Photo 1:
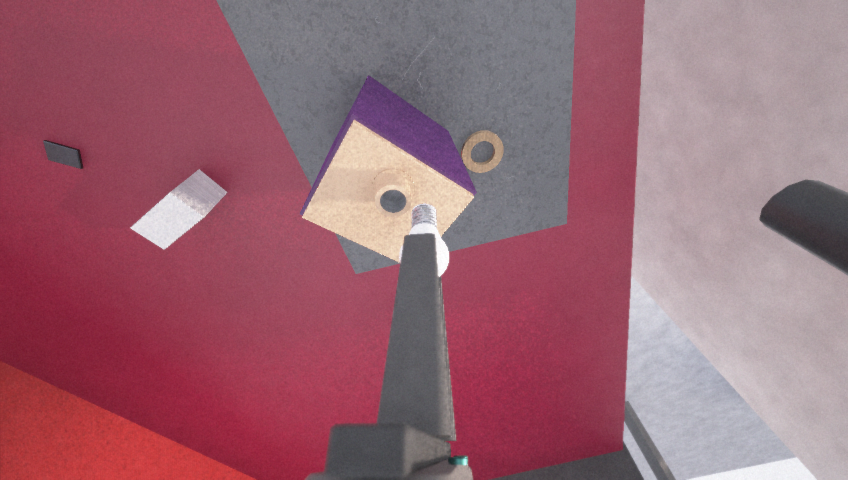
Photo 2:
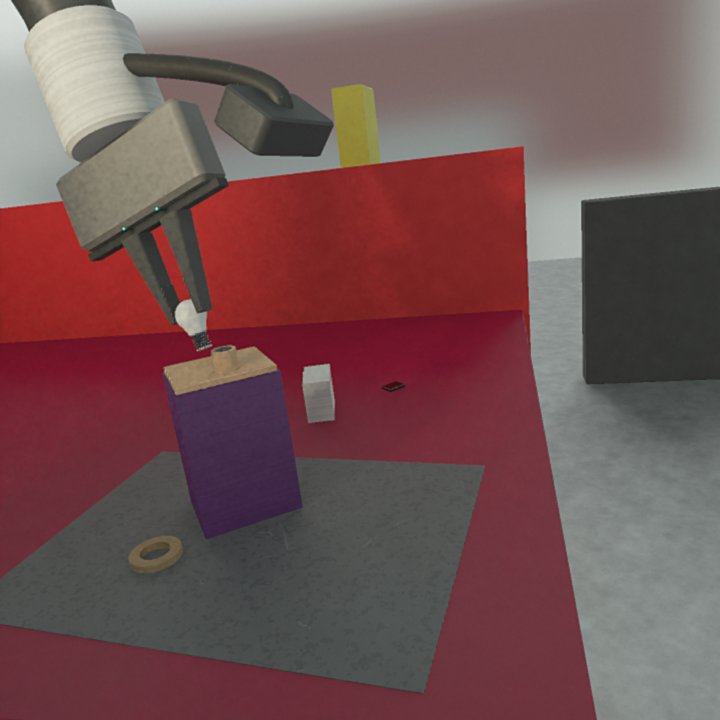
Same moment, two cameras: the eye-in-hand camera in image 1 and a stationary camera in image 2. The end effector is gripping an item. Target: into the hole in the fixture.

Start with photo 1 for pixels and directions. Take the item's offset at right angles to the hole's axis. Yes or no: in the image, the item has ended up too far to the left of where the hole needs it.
No

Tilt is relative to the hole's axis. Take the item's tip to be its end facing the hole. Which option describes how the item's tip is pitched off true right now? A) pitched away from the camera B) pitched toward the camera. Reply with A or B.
B

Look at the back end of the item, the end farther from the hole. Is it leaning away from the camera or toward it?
Away

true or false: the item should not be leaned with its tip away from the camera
false

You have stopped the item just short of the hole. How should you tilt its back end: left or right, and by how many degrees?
Right, 4.9°

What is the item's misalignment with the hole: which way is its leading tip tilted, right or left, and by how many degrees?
Right, 4.9 degrees

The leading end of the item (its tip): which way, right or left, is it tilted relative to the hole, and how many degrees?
Right, 4.9°

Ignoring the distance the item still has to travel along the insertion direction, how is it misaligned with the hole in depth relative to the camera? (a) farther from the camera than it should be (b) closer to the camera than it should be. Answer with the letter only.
a
